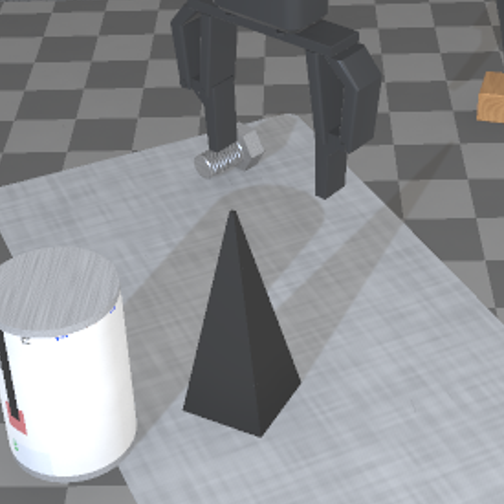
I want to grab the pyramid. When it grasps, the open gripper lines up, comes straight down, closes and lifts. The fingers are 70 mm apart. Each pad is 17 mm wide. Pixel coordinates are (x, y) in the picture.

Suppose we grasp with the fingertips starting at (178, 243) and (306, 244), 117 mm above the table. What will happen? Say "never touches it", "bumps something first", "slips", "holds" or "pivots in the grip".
holds
